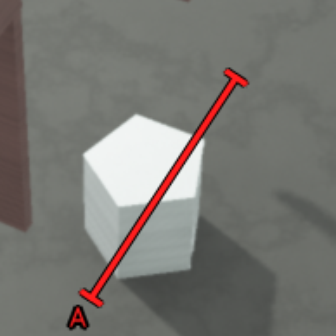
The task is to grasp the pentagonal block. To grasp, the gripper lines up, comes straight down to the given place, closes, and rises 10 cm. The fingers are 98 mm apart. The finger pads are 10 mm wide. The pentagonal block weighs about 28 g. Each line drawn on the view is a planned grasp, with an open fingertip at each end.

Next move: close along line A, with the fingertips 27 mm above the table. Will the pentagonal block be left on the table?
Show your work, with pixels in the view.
Open fingertips: [91, 297] and [236, 77]
Way in: clear.
The fingers overlap it by 8 mm from their tips.
Width at the pads: 32 mm
Once gripped, the pads press on it about 20° from head-on.
Weight: about 28 g
Center of mass: [146, 199], 6 mm horizontally from the middle of where it's gripped
The pads can hold that.
Answer: No
